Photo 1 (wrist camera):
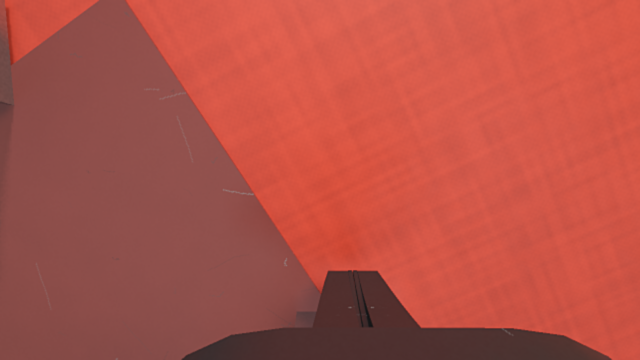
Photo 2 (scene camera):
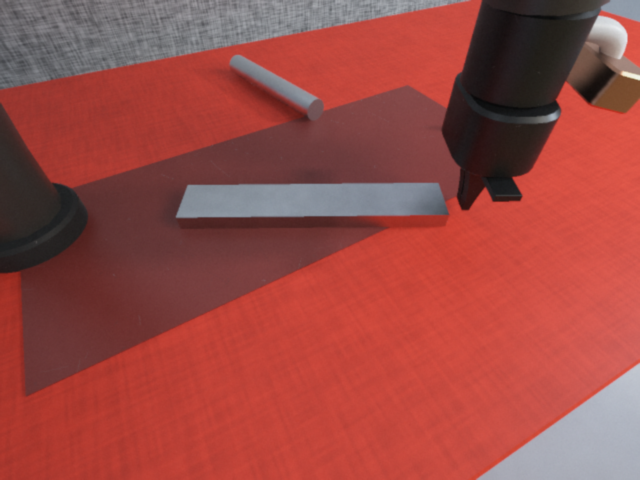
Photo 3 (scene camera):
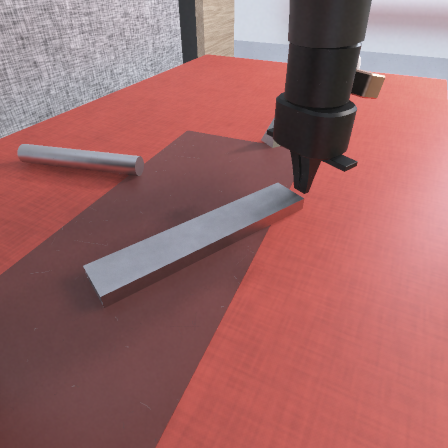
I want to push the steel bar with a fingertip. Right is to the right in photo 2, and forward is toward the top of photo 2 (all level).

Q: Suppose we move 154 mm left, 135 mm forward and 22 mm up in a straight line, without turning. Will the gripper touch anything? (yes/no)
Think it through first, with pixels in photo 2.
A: Path of the gripper's tip: (462, 204) to (295, 106)
Height above the table: 6 mm to 28 mm
After 21 mm, a finger hits the steel bar at (438, 185).
Answer: yes
